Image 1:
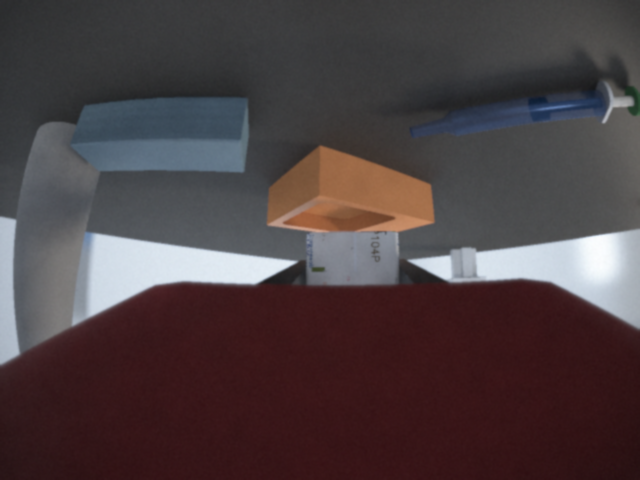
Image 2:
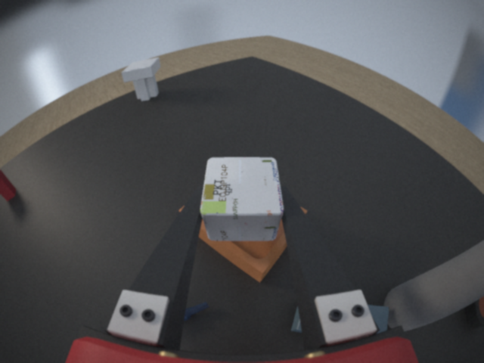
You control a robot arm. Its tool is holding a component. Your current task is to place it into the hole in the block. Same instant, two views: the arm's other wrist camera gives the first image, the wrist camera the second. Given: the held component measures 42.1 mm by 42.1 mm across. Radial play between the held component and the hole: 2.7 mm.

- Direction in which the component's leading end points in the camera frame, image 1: [0.01, -0.98, 0.19]
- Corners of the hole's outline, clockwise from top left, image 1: (279, 224), (323, 201), (400, 217), (346, 233)

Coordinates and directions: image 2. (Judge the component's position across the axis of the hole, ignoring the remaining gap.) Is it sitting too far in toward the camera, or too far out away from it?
Too far in toward the camera

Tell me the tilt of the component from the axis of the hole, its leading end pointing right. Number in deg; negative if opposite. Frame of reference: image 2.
0
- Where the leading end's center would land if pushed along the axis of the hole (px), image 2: (242, 221)

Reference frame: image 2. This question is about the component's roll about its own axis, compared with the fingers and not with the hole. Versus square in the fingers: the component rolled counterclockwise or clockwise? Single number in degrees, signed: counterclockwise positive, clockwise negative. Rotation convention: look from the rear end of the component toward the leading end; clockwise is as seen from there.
0
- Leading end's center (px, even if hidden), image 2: (242, 212)
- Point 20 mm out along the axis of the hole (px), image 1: (337, 257)
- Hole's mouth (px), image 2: (253, 218)
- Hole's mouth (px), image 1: (337, 220)
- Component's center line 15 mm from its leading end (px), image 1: (352, 268)
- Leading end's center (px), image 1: (352, 239)
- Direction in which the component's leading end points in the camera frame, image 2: [0.00, 0.66, 0.75]
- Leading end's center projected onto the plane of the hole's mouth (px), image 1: (352, 219)
